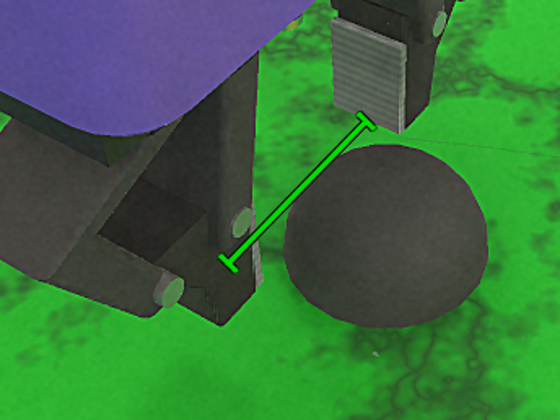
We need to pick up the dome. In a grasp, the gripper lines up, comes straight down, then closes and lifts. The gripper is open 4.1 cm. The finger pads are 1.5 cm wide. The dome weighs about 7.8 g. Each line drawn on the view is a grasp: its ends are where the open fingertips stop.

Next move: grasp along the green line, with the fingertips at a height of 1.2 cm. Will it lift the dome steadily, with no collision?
No
